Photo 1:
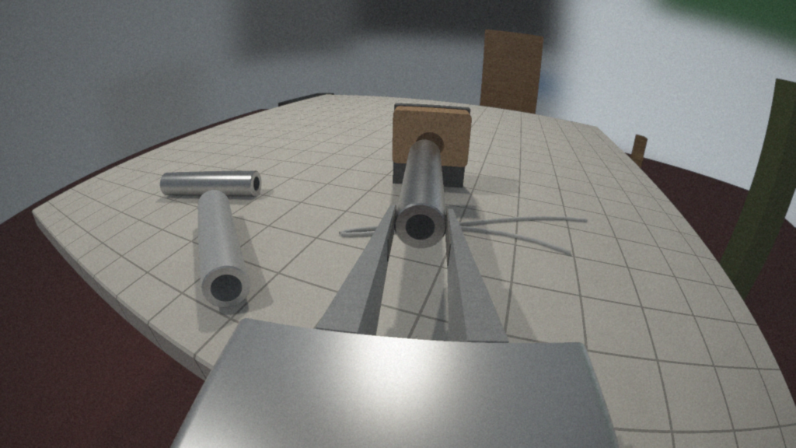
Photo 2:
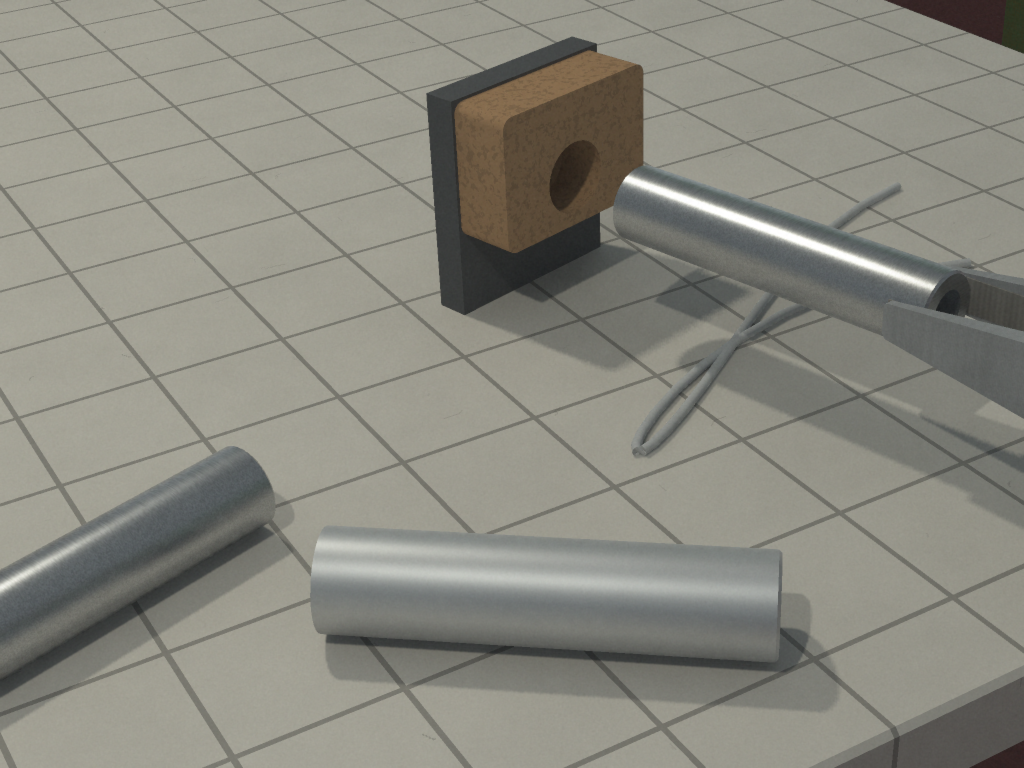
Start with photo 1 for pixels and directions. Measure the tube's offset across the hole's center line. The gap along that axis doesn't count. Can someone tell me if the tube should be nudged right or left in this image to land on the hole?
It should be nudged right.
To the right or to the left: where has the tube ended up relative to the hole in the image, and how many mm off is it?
To the left, 4.6 mm
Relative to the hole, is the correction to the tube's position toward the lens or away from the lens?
Away from the lens
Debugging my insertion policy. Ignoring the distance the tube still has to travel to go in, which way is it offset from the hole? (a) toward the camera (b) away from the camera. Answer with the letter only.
a
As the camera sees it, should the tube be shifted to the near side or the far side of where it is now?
the far side
